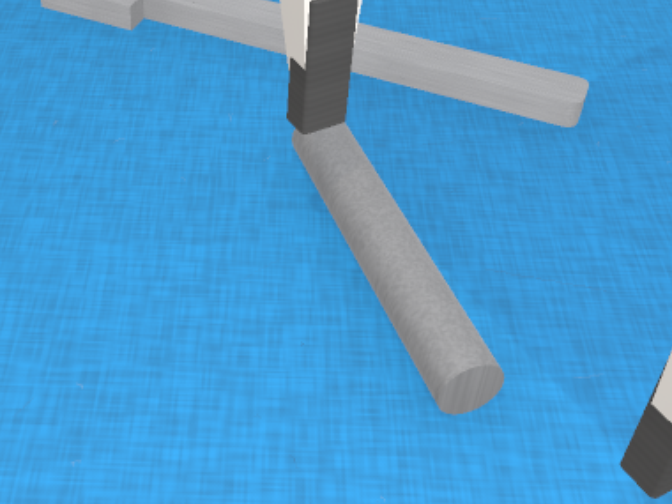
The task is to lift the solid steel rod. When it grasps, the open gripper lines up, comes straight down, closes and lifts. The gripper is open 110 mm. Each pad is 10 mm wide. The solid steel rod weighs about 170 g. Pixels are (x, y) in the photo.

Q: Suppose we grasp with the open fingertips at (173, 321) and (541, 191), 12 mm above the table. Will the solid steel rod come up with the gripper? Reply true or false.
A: false
